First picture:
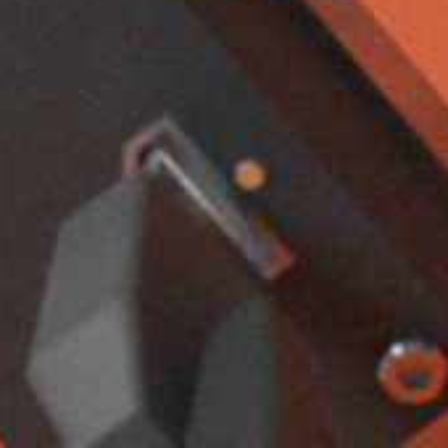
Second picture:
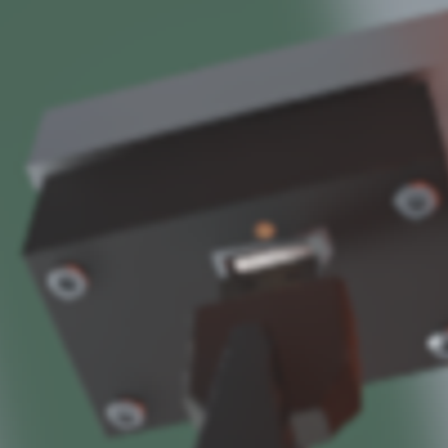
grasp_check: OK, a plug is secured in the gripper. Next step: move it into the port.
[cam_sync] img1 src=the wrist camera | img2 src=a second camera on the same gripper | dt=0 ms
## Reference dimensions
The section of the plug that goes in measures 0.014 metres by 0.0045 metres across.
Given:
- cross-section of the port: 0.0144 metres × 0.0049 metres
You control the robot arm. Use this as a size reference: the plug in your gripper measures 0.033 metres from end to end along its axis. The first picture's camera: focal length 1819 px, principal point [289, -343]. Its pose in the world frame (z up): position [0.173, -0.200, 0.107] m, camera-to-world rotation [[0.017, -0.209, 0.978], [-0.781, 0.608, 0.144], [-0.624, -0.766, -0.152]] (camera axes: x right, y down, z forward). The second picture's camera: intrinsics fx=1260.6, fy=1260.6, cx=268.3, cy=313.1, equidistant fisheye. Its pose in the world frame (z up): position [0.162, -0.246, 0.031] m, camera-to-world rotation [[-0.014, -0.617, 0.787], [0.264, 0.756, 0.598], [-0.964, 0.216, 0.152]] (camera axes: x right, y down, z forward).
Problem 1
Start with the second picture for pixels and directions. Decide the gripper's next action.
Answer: It's lined up and straight, so guide it straight in.
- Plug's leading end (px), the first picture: [195, 235]
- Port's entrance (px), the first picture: [198, 212]
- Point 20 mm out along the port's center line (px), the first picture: [188, 352]
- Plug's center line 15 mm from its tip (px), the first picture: [186, 341]
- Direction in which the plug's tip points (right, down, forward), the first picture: [-0.01, -0.18, 0.98]
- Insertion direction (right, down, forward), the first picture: [-0.01, -0.19, 0.98]
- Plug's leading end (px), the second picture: [273, 276]
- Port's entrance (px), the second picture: [274, 260]
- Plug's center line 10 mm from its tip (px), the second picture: [273, 319]
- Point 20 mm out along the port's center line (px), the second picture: [276, 347]
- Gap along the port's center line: 0.0040 m
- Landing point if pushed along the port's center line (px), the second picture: [273, 260]
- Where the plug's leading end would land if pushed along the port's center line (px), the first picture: [197, 210]
